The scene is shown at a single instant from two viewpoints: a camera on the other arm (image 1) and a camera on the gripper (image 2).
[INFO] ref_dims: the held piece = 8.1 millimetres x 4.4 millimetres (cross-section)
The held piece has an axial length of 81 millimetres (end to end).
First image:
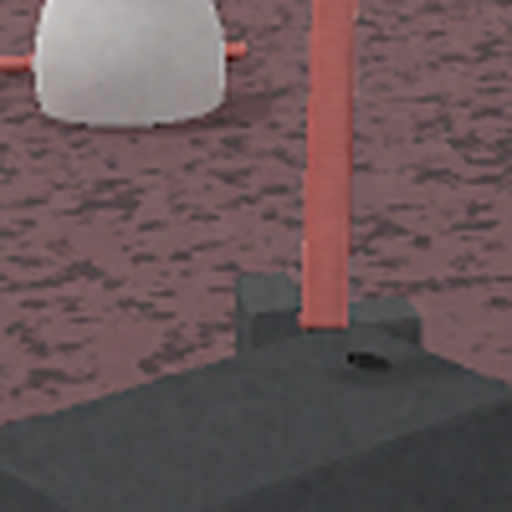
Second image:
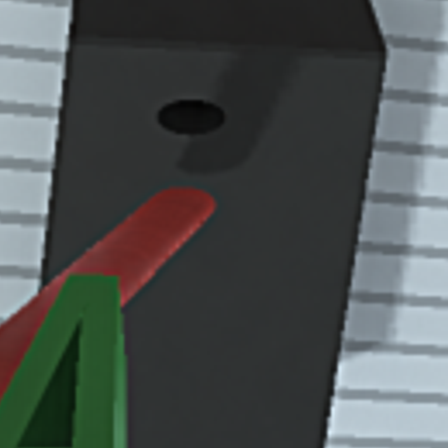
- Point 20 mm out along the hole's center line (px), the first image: (368, 230)
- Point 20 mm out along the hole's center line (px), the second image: (194, 201)
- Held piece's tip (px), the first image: (323, 329)
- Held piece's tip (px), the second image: (182, 204)

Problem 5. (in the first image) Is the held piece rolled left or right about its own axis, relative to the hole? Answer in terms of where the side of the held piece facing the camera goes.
Right

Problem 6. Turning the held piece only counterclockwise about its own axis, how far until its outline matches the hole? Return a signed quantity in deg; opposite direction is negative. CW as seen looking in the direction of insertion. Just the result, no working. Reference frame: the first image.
-8
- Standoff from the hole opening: 7.1 mm
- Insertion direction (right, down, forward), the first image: [-0.02, 0.97, 0.24]
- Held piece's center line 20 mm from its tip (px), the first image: (328, 187)
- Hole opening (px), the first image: (369, 361)
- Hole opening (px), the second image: (191, 117)

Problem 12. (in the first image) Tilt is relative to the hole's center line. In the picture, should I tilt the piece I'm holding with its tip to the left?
No

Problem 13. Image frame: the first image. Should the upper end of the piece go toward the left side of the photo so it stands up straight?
Yes
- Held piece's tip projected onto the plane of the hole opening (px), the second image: (181, 175)

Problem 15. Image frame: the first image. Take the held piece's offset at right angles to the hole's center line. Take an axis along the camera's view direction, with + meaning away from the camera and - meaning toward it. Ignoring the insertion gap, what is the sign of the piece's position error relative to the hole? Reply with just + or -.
-

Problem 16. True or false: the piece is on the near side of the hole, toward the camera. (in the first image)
True

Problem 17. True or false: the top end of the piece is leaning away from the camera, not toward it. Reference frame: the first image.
True
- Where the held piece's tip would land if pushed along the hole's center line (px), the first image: (324, 376)

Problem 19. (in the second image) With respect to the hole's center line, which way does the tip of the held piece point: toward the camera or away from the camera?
Away

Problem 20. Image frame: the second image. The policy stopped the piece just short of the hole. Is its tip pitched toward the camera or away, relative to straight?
Its tip is pitched away from the camera.
